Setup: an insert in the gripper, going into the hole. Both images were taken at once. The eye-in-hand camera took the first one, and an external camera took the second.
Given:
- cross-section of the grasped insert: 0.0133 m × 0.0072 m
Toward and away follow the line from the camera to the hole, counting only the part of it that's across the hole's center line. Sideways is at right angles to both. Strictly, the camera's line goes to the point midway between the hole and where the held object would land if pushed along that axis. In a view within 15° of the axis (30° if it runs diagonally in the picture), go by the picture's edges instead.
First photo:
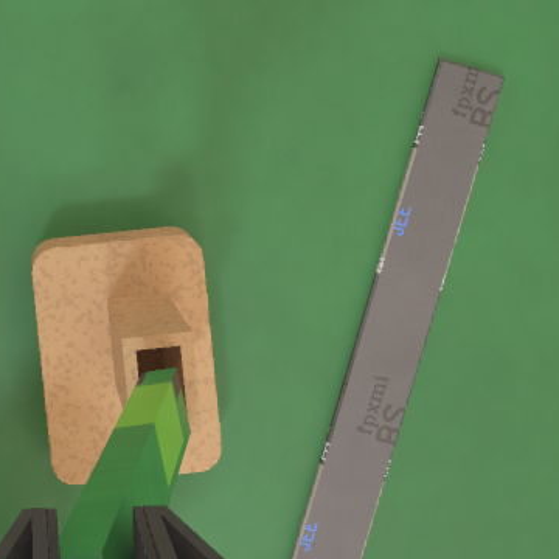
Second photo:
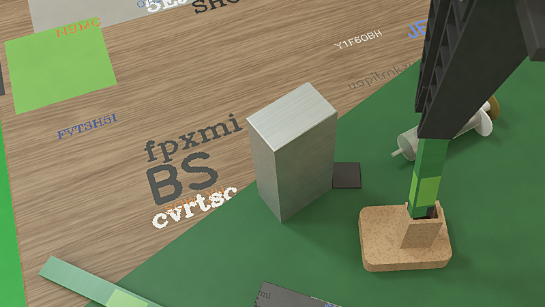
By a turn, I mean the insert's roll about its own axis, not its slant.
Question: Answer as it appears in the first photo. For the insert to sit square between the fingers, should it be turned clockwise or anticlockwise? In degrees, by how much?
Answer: 12° clockwise
